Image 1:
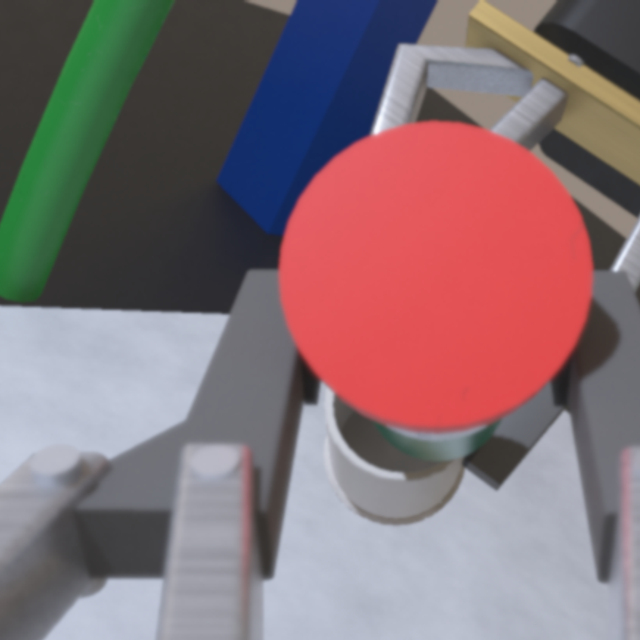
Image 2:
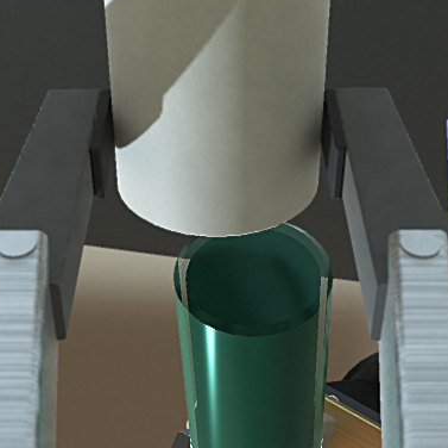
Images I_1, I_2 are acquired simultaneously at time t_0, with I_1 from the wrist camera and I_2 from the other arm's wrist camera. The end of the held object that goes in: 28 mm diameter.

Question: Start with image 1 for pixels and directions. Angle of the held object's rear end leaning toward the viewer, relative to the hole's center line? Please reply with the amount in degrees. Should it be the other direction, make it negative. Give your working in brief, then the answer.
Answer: If it were straight, the held object would be seen about 17° from end-on
It's seen about 7° from end-on
Its rear end leans 17 - 7 = 10° toward the viewer, so its tip points away from the viewer
So: 10

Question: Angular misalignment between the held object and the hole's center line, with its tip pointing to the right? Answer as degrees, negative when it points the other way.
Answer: 2

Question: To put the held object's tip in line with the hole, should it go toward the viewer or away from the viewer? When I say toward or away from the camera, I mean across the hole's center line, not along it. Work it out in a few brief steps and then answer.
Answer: Image 1: tip at (437, 390), hole at (402, 404)
Image 2: tip at (252, 268), hole at (217, 179)
Let g be the gap along the axis, d the offset away from image 1's camera, and s the offset to the right in image 1
s ≈ 6.3 mm
In image 1 it looks 3.6 mm out along the axis: 0.27 g + 0.96 d - 0.05 s = 3.6
In image 2 it looks 15.6 mm out along the axis: 0.85 g + 0.48 d + 0.23 s = 15.6
Solving: g = 17.1 mm, d = -0.7 mm
So: away

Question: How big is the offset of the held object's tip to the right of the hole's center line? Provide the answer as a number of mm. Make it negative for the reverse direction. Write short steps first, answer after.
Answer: Tip at (437, 390), hole at (402, 404)
Gap along the axis ≈ 17.2 mm
Pushed straight in, it lands at (431, 413)
Its miss has a component of 29.8 px to the right
Scale that way ≈ 4.7 px/mm
Offset = 29.8 / 4.7 = 6.3 mm
So: 6.3

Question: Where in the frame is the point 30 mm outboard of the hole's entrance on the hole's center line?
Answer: (409, 361)

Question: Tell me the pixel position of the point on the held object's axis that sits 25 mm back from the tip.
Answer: (436, 372)

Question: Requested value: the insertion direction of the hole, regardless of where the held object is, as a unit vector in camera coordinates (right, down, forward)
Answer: [-0.04, 0.31, 0.95]

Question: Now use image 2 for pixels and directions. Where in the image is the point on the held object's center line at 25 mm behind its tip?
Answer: (254, 357)

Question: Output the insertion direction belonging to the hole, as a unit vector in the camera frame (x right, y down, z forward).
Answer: [-0.02, -0.86, -0.51]

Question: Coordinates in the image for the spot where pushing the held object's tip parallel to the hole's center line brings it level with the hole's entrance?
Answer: (254, 185)

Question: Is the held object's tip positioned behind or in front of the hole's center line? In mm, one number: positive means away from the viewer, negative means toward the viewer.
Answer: -1.9

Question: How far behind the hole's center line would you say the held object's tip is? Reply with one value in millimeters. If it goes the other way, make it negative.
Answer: -1.9

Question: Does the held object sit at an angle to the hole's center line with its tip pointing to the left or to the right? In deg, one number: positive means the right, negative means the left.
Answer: -2

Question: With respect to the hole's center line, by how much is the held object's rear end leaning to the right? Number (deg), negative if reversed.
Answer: 2

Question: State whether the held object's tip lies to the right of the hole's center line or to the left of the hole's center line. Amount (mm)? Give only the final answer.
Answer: 6.1 mm right
